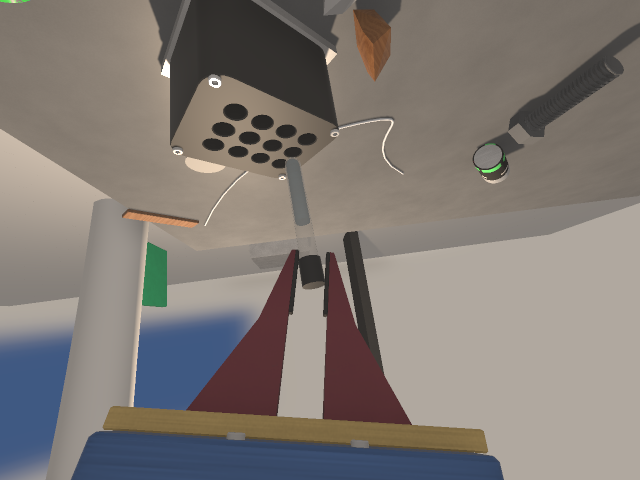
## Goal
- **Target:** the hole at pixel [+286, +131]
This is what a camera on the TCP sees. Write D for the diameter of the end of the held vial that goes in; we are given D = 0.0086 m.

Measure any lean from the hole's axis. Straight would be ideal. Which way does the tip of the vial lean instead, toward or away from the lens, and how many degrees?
Away from the lens, 10.2°

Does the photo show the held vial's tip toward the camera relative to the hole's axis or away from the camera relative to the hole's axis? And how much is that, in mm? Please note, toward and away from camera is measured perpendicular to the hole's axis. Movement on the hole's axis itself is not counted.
Toward, 8 mm

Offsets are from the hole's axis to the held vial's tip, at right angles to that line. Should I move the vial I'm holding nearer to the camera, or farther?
I should move it farther.
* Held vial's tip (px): (291, 159)
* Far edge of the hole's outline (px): (287, 137)
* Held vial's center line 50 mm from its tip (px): (306, 240)
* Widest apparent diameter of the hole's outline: 19 px
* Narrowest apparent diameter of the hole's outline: 13 px
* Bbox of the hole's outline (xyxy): [276, 125, 296, 137]
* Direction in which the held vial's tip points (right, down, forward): [-0.18, -0.89, 0.43]
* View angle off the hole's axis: 53.1 degrees
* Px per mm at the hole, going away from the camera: 1.1
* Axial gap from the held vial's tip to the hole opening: 24 mm
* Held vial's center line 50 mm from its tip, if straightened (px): (303, 247)
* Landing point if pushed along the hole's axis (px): (286, 122)
